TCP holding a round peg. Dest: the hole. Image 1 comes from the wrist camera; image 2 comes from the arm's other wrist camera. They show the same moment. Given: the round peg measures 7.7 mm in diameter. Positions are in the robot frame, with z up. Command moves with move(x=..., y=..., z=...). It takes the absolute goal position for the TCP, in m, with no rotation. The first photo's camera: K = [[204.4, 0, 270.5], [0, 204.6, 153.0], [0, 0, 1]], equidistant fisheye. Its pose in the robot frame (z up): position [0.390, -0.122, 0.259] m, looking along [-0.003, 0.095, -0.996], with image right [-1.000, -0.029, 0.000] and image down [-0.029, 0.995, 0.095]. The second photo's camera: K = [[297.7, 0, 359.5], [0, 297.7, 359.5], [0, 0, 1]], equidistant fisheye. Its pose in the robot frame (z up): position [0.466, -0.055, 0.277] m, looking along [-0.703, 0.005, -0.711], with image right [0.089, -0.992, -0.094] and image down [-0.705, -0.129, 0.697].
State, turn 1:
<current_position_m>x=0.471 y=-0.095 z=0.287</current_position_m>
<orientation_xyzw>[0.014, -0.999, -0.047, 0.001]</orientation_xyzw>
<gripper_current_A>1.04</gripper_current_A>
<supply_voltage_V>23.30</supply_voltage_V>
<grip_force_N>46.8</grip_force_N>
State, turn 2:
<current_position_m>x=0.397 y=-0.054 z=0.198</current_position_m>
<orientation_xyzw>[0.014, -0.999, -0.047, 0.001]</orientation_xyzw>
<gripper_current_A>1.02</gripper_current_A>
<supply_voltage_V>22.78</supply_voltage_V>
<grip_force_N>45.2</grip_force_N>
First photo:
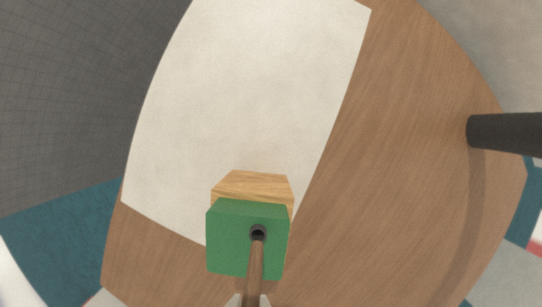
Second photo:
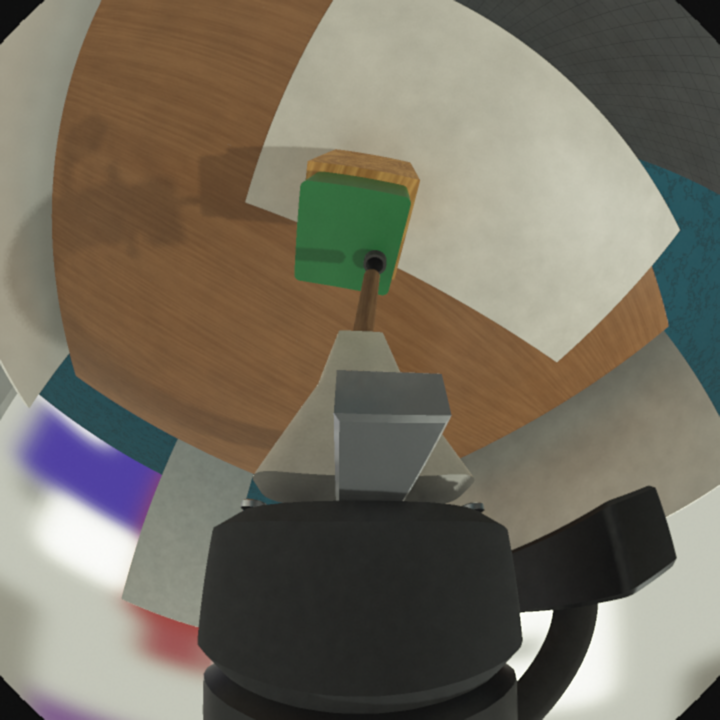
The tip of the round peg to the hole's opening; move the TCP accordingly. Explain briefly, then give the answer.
Now at x=0.397 y=-0.054 z=0.198
Move by x=0.000 y=-0.001 z=-0.011
x: 0.397 + 0.000 = 0.397
y: -0.054 - 0.001 = -0.055
z: 0.198 - 0.011 = 0.187
Final answer: move(x=0.397, y=-0.055, z=0.187)

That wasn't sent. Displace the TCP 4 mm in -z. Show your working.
Now at x=0.397 y=-0.054 z=0.198
Move by x=0.000 y=0.000 z=-0.004
x: 0.397 + 0.000 = 0.397
y: -0.054 + 0.000 = -0.054
z: 0.198 - 0.004 = 0.194
Final answer: move(x=0.397, y=-0.054, z=0.194)

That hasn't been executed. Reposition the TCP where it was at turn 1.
move(x=0.471, y=-0.095, z=0.287)
